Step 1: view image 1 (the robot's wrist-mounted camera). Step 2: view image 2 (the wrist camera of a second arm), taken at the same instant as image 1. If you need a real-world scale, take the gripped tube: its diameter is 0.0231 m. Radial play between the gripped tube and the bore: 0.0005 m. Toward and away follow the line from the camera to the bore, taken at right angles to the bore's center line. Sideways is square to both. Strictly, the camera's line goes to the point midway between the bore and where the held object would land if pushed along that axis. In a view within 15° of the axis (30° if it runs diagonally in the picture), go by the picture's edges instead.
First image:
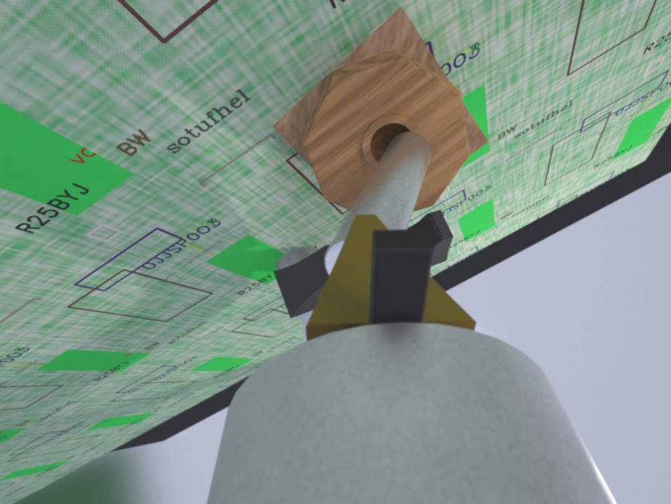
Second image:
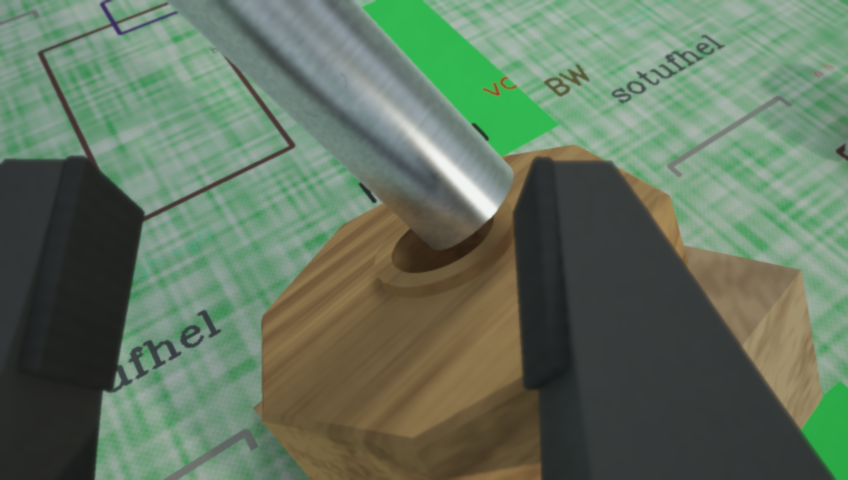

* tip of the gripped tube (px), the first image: [409, 153]
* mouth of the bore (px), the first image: [392, 145]
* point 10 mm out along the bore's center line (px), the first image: [394, 151]
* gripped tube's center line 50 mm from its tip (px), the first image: [391, 192]
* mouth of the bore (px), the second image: [441, 236]
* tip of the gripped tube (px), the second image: [469, 206]
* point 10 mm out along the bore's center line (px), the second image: [422, 199]
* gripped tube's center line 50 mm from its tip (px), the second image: [282, 20]
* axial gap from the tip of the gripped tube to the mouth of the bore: 0.0057 m
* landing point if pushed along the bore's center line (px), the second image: [479, 228]
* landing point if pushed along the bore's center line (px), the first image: [407, 149]
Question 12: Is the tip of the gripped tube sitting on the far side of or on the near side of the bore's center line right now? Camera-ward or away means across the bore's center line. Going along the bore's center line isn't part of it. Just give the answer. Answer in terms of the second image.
near side
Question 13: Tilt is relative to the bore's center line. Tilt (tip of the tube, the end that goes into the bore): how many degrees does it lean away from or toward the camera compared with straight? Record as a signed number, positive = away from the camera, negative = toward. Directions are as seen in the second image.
-5°
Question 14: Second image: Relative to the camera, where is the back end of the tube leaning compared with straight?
Away from the camera
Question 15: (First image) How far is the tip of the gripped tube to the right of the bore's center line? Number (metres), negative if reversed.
0.0068
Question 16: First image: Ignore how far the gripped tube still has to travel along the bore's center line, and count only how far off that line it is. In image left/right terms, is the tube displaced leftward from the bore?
No
